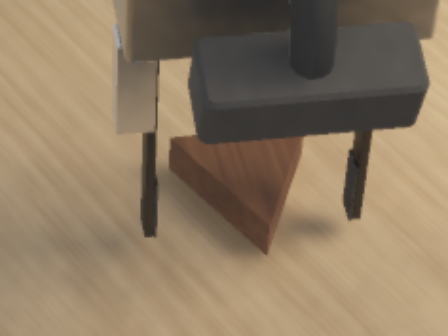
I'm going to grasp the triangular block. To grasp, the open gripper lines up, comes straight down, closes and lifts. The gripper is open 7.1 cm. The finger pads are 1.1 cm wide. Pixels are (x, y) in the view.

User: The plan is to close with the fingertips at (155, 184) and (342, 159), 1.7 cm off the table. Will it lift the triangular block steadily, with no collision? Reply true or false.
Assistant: false
